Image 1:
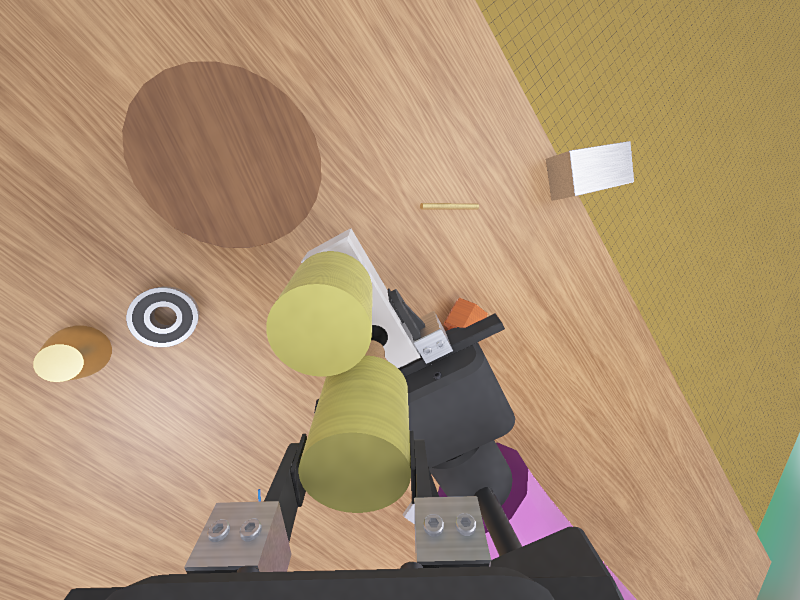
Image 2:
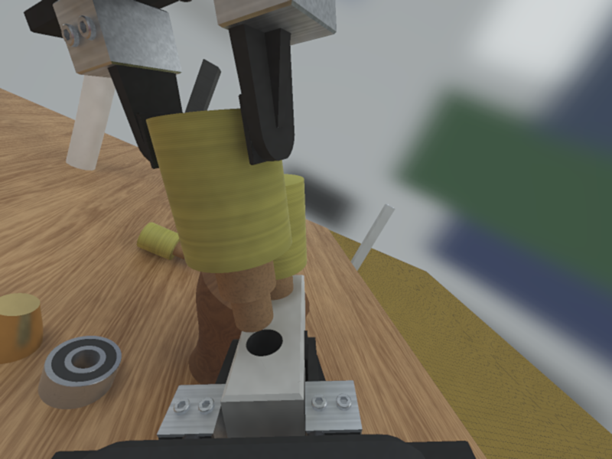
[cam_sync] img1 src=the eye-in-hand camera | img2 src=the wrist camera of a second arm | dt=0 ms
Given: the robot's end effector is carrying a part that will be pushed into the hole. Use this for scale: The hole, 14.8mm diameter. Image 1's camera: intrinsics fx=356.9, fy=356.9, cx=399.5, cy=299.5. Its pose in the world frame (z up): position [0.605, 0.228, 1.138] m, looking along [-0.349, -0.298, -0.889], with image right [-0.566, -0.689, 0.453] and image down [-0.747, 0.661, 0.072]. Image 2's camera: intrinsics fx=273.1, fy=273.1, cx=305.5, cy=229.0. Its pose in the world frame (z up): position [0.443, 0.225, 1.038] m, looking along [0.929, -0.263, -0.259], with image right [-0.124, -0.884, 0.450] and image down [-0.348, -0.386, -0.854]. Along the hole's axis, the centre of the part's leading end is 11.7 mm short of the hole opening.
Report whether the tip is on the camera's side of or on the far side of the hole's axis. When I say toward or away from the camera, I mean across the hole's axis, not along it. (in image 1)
far side
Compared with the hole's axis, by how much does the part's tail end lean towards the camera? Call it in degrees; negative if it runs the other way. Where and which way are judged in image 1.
-2
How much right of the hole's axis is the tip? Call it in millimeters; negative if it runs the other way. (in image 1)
-1.8
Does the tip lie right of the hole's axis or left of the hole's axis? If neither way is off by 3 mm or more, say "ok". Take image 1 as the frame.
ok
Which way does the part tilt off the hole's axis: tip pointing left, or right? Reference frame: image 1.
right
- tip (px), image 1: [370, 352]
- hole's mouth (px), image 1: [374, 337]
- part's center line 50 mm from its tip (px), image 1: [361, 423]
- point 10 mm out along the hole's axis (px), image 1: [374, 346]
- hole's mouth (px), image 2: [264, 342]
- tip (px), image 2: [255, 319]
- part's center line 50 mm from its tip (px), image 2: [229, 192]
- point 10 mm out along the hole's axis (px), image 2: [262, 321]
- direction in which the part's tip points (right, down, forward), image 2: [0.10, 0.93, 0.35]
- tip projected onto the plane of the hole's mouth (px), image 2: [257, 343]
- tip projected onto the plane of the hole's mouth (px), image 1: [371, 340]
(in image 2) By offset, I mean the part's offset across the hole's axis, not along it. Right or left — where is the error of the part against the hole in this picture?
Left
